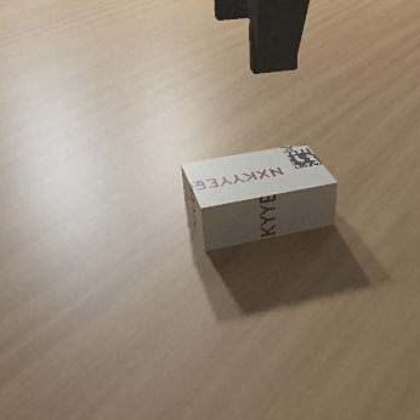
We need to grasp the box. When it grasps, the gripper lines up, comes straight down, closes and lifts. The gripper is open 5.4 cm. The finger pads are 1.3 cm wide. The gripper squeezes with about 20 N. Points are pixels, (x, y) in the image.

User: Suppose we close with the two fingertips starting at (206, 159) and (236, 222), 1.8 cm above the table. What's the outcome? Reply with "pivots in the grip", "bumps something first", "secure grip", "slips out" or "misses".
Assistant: secure grip
